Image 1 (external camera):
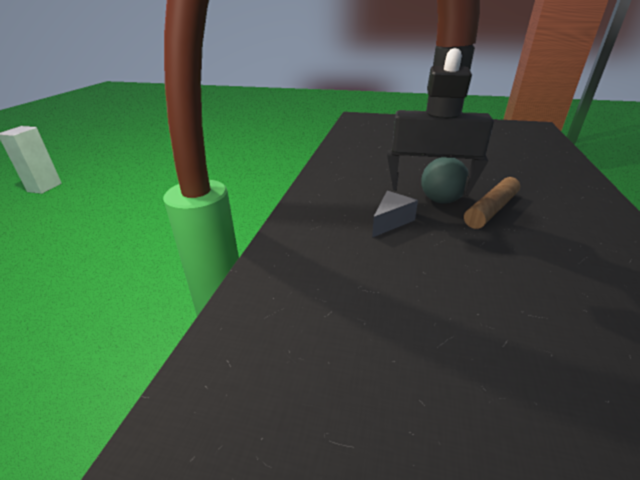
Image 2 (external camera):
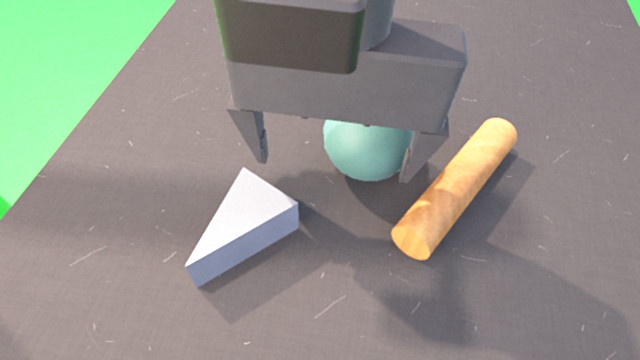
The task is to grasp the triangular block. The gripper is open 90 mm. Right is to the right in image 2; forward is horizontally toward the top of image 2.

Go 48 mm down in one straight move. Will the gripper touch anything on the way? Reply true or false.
true
